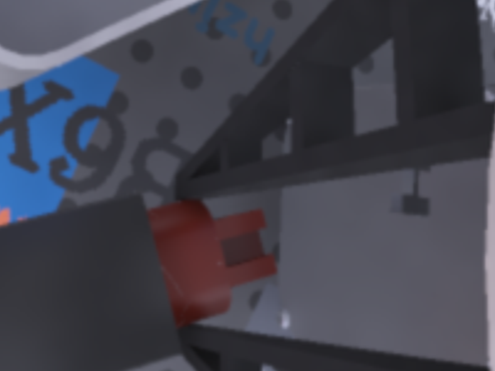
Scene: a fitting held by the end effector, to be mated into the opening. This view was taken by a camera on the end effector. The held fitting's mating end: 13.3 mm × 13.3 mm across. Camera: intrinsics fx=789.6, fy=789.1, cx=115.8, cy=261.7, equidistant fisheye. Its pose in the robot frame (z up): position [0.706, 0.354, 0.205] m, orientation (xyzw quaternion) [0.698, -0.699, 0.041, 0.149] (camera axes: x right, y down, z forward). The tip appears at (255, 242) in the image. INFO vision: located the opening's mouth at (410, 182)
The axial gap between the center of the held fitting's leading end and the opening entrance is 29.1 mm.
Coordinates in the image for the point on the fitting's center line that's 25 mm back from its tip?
(144, 273)
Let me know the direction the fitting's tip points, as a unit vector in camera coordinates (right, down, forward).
[0.92, -0.25, 0.29]
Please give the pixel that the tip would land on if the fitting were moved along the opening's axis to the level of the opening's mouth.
(373, 240)
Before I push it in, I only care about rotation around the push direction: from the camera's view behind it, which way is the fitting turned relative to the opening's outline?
Counterclockwise
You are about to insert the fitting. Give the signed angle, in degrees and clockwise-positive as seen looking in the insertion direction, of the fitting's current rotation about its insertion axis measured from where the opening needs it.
-10°
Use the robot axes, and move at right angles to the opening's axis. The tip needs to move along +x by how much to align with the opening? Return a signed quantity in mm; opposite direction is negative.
+13.4
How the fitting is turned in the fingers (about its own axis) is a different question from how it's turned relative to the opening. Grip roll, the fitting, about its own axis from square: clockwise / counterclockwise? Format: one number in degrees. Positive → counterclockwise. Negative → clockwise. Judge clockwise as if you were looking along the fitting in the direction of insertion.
+2
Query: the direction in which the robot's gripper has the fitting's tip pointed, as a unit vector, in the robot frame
[0.22, -0.97, -0.07]
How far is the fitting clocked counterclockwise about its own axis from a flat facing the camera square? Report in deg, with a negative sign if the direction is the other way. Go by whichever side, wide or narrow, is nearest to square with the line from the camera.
-4
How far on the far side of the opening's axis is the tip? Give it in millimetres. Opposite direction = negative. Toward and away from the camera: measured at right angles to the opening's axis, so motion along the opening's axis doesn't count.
+14.0
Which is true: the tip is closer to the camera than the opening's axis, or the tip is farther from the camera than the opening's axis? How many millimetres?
14.0 mm farther
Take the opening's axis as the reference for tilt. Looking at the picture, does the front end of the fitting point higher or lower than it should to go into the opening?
higher
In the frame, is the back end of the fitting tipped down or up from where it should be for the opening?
down
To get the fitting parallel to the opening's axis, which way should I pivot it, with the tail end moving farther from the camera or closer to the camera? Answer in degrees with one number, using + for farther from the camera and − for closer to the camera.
+3
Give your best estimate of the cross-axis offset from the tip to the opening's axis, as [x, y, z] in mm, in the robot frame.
[13.4, 0.1, 12.7]
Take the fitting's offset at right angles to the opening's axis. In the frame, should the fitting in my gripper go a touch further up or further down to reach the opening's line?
up
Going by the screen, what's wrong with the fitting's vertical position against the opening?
It's low
